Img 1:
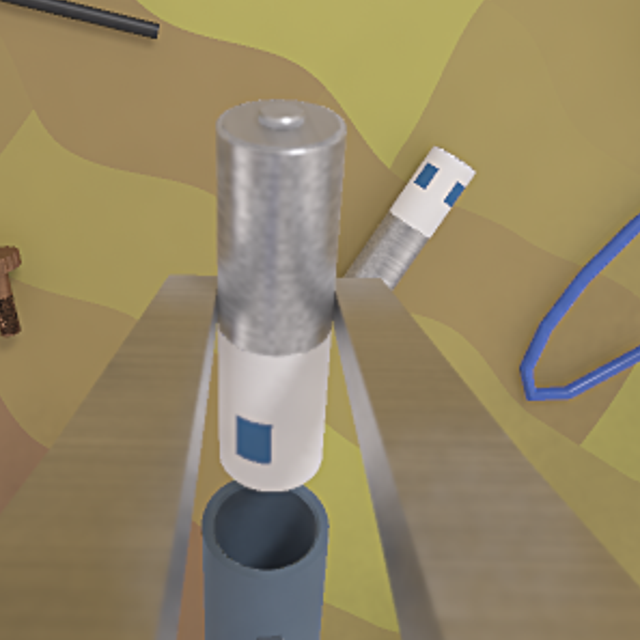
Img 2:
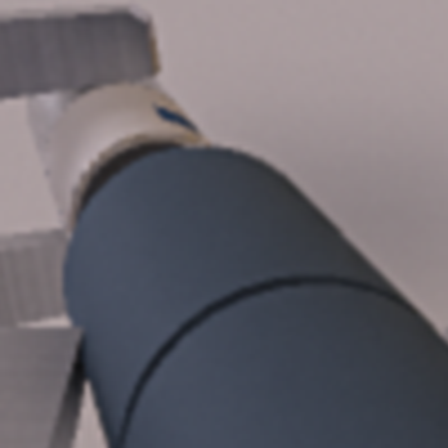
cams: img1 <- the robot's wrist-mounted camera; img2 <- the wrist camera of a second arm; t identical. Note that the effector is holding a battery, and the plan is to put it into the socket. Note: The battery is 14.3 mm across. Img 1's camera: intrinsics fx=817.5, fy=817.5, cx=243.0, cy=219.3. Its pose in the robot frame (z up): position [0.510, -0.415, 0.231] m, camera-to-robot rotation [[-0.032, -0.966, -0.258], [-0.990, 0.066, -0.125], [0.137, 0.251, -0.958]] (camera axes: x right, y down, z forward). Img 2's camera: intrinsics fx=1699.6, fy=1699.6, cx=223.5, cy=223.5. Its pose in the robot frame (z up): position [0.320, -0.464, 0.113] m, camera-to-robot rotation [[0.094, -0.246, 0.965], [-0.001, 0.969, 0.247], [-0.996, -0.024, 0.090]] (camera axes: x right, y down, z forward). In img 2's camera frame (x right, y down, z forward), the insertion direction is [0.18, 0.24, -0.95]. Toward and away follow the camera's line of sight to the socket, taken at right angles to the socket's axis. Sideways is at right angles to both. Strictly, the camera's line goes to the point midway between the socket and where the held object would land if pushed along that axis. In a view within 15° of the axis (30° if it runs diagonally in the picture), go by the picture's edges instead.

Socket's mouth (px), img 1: (265, 523)
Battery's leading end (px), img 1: (270, 453)
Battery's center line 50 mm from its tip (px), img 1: (281, 121)
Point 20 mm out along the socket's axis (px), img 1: (268, 424)
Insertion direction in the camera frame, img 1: [-0.01, 0.86, 0.50]
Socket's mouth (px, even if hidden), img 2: (197, 277)
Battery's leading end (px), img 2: (157, 221)
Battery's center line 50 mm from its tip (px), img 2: (92, 108)
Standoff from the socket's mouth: 15.2 mm
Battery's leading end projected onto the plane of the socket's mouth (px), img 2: (187, 273)
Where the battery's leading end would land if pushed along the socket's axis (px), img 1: (268, 526)
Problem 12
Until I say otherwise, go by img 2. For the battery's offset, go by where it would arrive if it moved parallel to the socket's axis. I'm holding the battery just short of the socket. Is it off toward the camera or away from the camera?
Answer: It's off toward the camera.
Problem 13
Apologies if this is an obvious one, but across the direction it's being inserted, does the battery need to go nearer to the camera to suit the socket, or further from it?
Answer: further
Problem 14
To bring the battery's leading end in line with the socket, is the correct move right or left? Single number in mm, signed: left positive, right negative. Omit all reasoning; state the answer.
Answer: -0.4
